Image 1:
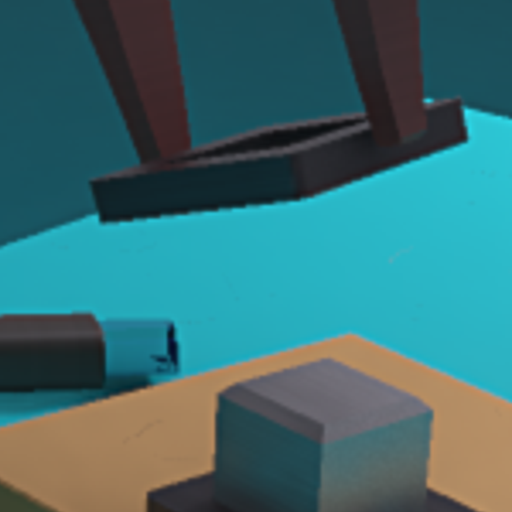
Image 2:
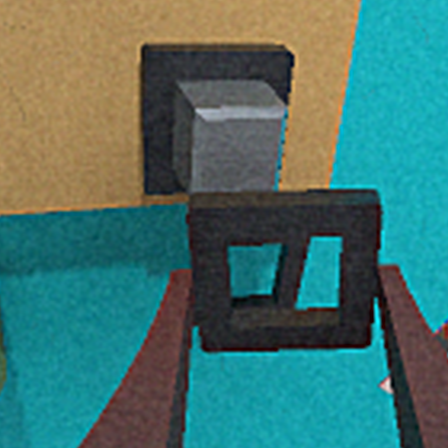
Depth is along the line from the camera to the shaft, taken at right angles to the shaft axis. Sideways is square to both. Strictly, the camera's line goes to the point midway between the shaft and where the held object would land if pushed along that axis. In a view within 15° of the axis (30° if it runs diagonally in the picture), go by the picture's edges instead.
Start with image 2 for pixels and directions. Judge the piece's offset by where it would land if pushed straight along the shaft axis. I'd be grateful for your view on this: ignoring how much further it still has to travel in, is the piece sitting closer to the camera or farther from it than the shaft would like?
farther
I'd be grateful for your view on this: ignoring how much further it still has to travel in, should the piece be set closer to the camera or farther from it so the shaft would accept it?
closer
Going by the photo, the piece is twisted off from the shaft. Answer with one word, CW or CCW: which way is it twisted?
CCW
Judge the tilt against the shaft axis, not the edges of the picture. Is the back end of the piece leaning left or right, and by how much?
Left, 18°
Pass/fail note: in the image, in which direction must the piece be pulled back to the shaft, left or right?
Right
